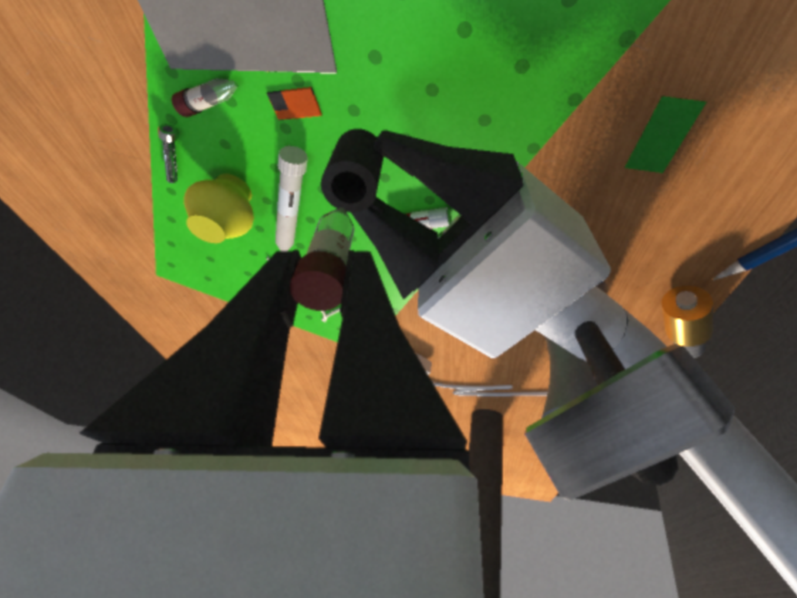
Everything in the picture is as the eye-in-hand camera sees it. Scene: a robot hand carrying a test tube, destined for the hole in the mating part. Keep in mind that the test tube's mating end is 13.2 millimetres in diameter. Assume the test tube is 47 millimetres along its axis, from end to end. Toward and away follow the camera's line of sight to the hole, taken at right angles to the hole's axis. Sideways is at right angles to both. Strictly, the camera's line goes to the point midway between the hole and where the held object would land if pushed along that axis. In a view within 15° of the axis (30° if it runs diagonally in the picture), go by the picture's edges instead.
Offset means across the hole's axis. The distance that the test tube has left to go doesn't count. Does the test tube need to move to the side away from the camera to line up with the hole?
Yes
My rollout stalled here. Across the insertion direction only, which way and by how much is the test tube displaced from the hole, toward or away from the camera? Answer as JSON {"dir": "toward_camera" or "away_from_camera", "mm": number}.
{"dir": "toward_camera", "mm": 1.7}
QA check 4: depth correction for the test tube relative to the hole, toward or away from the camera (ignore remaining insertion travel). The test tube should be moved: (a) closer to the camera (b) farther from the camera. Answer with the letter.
b
